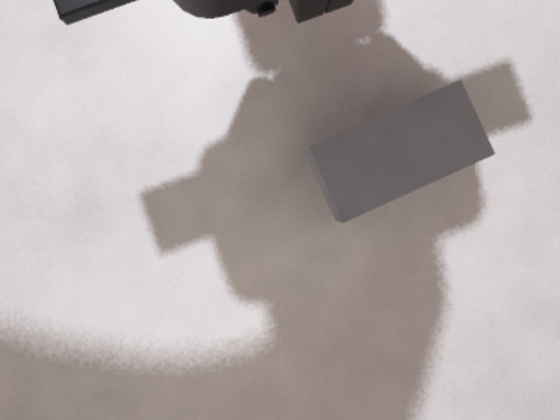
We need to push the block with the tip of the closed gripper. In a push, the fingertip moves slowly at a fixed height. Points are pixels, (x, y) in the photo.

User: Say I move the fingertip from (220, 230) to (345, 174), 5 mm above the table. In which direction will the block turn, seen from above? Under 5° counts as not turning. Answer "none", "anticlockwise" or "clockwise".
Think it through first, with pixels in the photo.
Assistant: In the photo, it goes mostly right.
The center of mass is at (395, 153). Projected to the push's height, it's at (391, 154).
The push's line passes through the center of mass.
Pushing right, through the center of mass, slides it with almost no turn.
Answer: none
